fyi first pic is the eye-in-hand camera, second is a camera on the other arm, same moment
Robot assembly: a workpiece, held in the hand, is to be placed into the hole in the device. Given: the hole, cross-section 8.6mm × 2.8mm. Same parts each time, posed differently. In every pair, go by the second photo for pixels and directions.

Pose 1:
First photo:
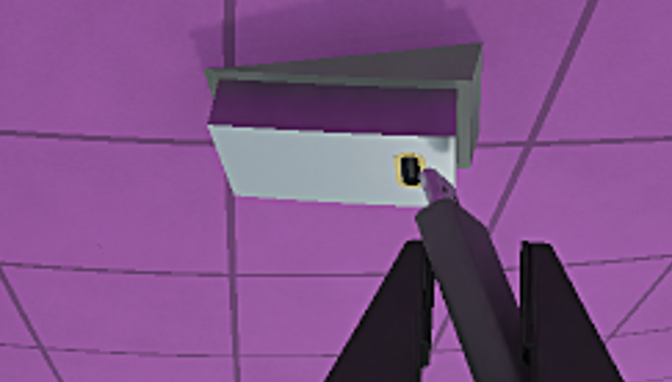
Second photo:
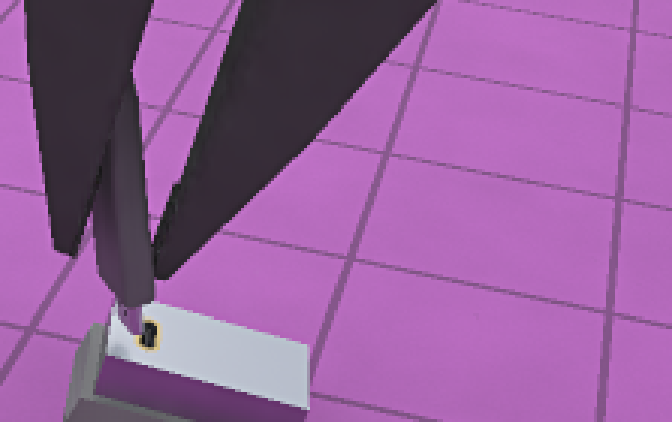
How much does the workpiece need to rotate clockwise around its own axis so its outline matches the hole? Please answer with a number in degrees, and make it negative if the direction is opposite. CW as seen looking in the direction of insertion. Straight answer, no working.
25
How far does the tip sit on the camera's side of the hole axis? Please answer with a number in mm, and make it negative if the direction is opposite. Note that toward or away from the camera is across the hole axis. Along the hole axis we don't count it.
4.9
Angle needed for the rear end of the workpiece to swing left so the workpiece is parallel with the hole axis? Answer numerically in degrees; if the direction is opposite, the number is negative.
-20

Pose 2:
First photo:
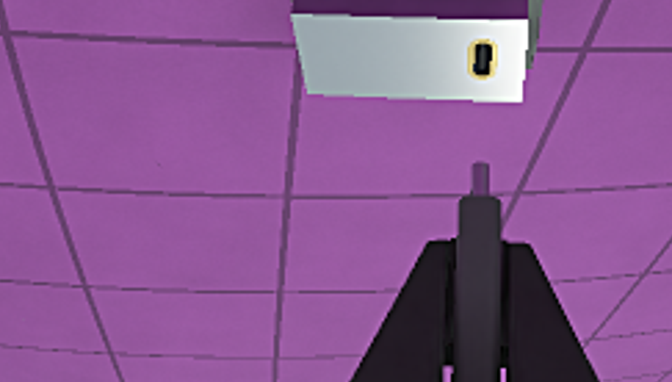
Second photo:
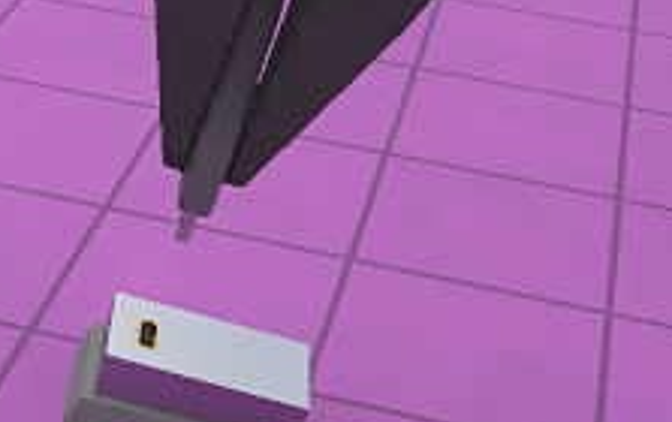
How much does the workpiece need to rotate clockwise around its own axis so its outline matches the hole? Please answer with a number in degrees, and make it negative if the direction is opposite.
0
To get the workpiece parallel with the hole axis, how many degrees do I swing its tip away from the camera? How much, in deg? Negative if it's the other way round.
0
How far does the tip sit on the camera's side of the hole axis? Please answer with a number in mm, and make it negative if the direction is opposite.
0.0
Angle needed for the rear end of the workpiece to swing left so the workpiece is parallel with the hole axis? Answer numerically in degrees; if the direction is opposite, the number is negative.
0

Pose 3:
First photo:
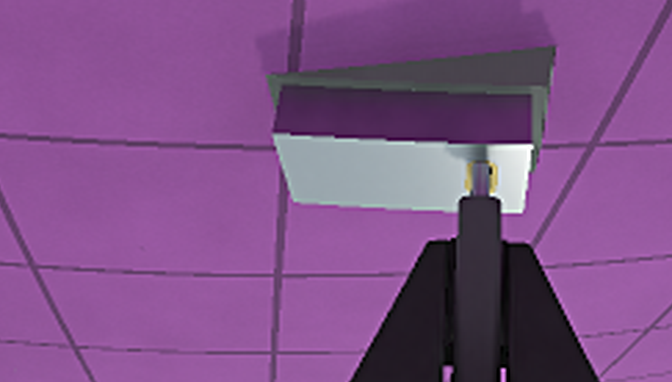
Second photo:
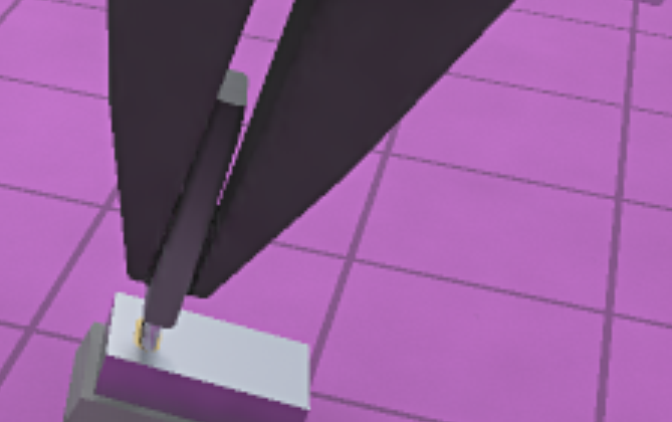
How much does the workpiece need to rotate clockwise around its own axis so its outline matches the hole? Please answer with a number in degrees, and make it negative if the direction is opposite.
0
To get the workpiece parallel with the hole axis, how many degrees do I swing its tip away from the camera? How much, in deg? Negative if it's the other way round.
-2
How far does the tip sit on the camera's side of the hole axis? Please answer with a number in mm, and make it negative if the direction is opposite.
1.8
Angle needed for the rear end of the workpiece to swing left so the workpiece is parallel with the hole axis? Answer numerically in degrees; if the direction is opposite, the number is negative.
0

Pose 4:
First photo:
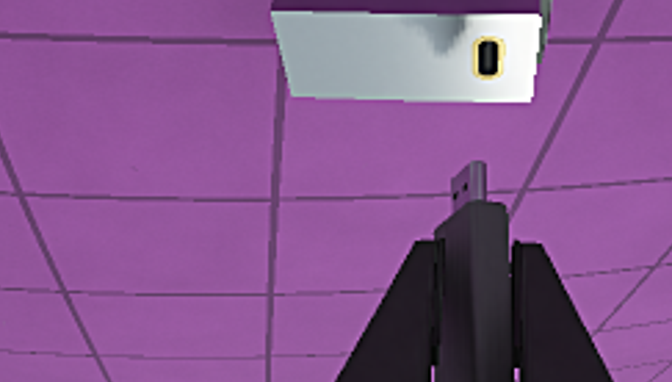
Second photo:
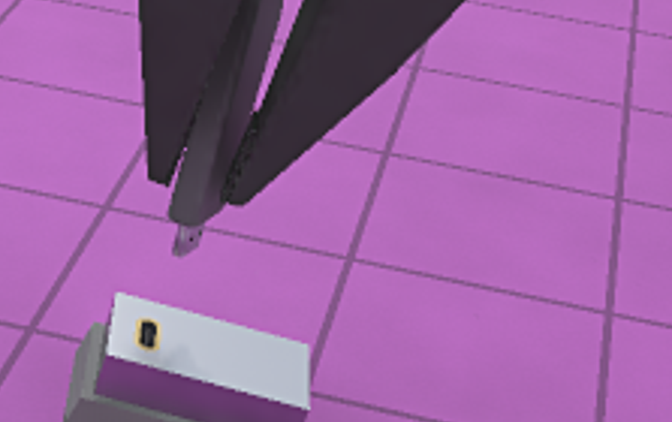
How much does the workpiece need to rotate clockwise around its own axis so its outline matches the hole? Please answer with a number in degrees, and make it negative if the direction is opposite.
-23
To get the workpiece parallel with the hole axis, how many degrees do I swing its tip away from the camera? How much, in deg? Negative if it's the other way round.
5
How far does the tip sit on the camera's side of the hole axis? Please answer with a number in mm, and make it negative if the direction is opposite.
-11.0
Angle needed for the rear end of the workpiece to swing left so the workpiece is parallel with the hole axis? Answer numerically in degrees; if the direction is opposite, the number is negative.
-3
